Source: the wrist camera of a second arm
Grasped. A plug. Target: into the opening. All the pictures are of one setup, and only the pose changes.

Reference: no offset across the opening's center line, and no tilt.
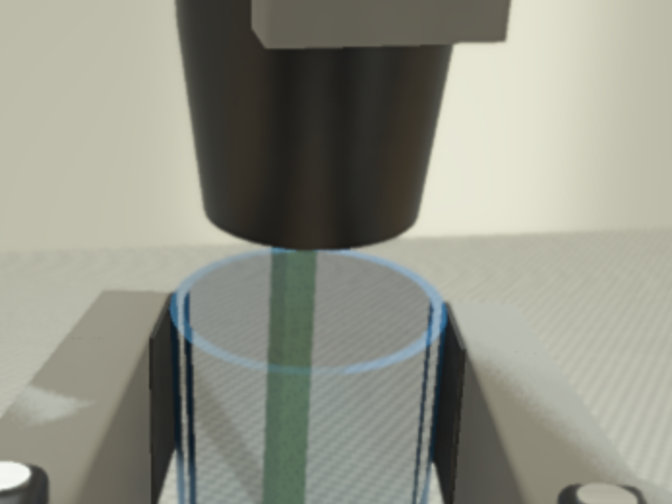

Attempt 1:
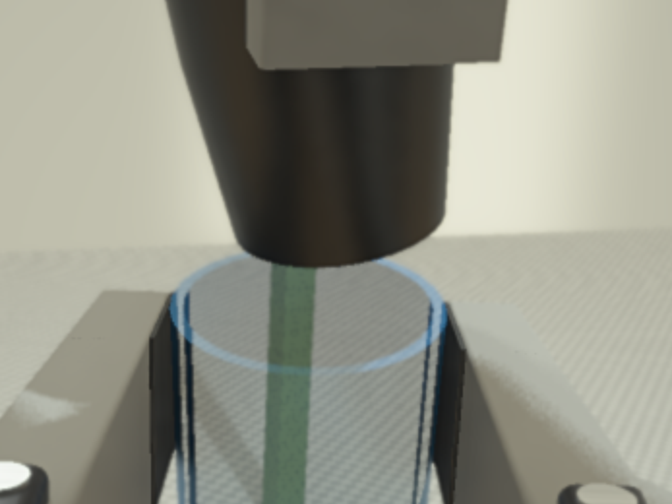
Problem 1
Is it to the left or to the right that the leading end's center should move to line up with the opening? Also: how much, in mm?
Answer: 3.5 mm left

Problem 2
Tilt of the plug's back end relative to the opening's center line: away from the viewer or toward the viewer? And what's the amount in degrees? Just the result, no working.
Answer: 3° toward
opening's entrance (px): (308, 303)
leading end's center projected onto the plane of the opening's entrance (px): (335, 301)
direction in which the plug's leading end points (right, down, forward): [0.13, 0.87, 0.48]

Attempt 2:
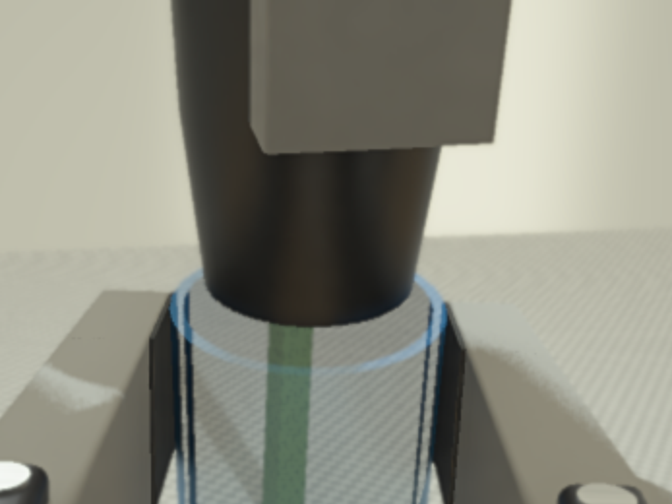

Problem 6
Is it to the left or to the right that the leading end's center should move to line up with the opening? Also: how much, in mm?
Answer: 0.1 mm right

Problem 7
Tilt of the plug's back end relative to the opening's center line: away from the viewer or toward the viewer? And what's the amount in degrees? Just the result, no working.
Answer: 0°
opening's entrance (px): (308, 303)
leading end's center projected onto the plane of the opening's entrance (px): (307, 303)
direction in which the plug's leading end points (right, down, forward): [-0.02, 0.89, 0.45]

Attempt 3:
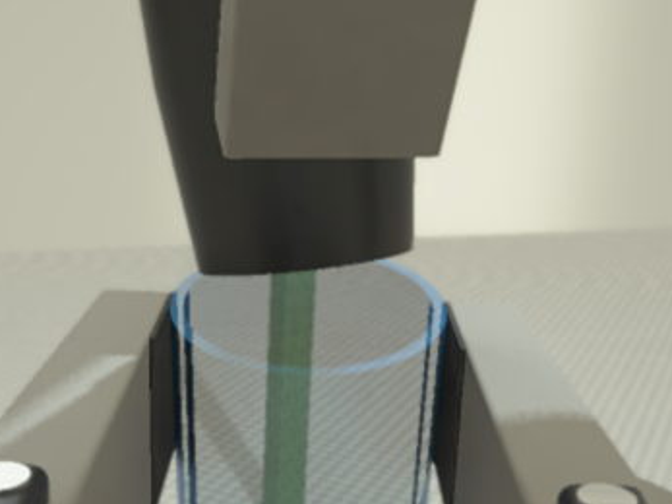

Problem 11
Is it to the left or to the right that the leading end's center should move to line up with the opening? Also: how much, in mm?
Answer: 0.5 mm right

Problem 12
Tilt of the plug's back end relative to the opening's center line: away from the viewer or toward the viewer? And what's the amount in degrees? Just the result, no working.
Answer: 19° away
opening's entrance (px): (308, 303)
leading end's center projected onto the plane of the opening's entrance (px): (304, 313)
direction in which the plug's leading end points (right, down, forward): [0.11, 0.99, 0.13]

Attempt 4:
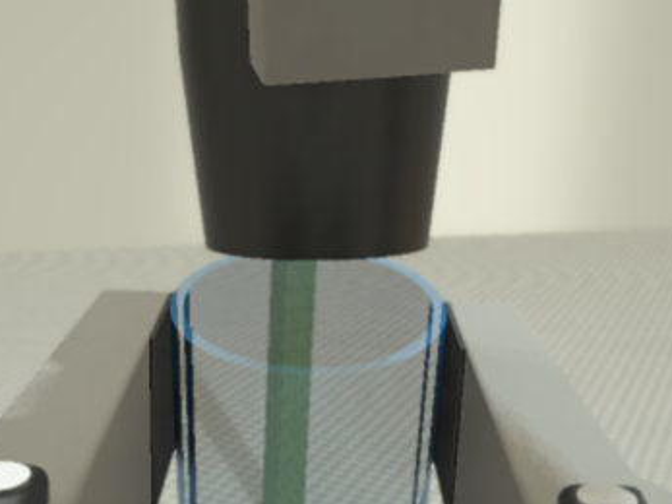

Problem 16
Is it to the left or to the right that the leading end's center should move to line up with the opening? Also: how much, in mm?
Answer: 0.8 mm left

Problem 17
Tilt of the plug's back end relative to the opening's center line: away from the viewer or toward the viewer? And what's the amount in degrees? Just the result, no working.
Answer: 16° away
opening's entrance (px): (308, 303)
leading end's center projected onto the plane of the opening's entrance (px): (314, 324)
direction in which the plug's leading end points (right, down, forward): [0.01, 0.98, 0.18]

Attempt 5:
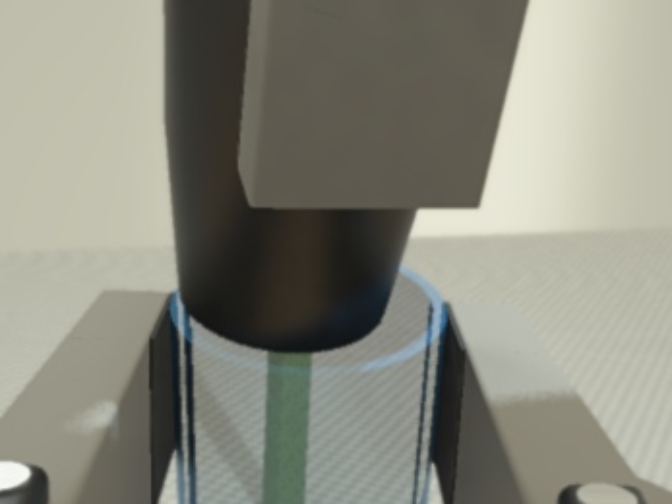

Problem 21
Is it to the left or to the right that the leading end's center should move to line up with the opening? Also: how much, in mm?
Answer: 3.4 mm right

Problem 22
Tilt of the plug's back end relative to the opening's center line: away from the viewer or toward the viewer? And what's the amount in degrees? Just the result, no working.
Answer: 5° toward
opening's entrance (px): (308, 303)
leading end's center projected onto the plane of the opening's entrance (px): (282, 305)
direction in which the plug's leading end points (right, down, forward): [-0.10, 0.84, 0.53]

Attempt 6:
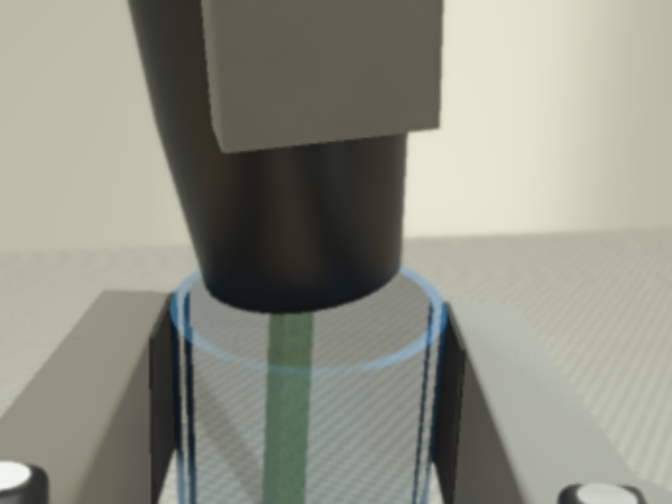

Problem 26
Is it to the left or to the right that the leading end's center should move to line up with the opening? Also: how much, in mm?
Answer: 0.9 mm right
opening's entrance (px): (308, 303)
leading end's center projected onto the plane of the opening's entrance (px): (301, 282)
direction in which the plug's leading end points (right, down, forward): [0.11, 0.89, 0.45]
